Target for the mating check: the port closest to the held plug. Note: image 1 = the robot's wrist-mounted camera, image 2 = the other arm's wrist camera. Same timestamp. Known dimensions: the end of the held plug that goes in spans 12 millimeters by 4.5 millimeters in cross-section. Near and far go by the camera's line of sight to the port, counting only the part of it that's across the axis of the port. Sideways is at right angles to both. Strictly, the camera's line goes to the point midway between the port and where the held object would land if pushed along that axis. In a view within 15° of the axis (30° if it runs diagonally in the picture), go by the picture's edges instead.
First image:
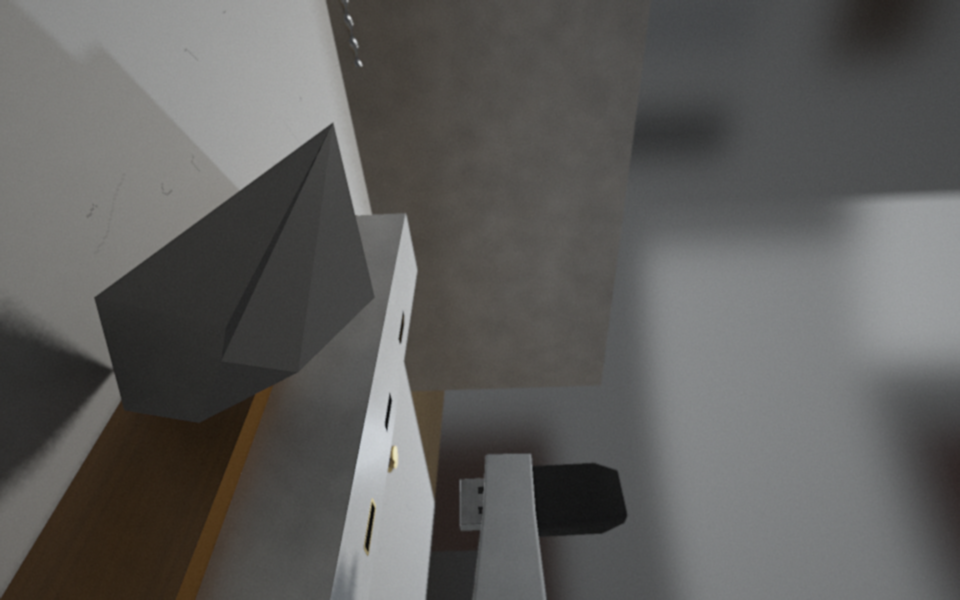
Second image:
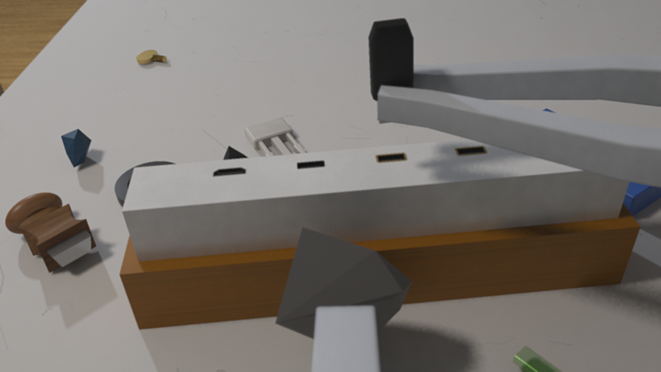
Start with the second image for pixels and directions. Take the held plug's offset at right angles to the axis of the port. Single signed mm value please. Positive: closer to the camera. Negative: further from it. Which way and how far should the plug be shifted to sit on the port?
-9.3
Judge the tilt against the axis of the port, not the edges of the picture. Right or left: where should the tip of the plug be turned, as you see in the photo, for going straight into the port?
left
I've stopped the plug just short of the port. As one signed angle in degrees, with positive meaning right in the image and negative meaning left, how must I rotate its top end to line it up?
2°
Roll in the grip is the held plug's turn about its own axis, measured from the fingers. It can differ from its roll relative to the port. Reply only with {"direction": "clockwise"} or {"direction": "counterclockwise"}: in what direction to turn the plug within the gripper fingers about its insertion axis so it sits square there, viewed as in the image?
{"direction": "clockwise"}
